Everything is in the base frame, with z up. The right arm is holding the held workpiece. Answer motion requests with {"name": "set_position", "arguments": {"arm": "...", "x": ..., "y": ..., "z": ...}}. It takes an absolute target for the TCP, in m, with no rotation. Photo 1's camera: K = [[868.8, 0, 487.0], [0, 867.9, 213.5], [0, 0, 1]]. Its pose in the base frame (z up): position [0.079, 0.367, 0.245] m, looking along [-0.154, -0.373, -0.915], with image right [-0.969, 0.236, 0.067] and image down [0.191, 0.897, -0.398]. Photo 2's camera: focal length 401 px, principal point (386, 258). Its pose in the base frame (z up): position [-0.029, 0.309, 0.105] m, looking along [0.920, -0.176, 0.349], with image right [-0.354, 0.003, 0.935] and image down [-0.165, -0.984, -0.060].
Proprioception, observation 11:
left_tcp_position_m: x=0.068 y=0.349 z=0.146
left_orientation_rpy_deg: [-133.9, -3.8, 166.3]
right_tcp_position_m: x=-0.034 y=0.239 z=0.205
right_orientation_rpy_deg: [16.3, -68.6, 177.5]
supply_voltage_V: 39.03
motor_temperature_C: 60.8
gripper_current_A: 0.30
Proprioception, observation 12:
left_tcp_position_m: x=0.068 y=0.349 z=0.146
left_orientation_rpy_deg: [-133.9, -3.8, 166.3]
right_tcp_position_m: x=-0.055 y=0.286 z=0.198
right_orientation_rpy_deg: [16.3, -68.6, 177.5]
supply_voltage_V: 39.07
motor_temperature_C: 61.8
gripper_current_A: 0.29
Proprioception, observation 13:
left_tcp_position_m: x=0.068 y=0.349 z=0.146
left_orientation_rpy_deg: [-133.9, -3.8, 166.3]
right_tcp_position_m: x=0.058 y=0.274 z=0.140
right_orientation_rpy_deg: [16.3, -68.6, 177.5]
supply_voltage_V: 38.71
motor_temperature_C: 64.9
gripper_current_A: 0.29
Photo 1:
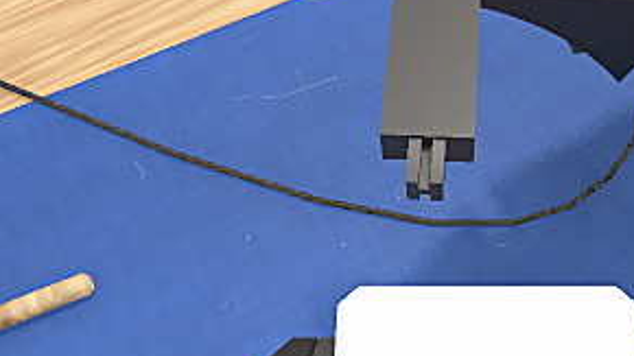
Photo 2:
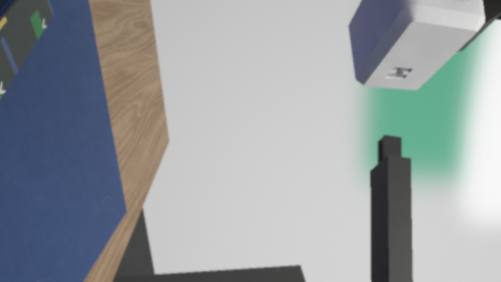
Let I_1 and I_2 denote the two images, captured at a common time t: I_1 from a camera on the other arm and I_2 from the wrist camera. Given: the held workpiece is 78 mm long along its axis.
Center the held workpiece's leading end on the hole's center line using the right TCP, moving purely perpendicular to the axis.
{"name": "set_position", "arguments": {"arm": "right", "x": 0.056, "y": 0.275, "z": 0.144}}
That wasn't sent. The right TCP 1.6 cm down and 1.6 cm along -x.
{"name": "set_position", "arguments": {"arm": "right", "x": 0.042, "y": 0.274, "z": 0.124}}
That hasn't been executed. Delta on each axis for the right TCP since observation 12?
x=0.113 y=-0.012 z=-0.058
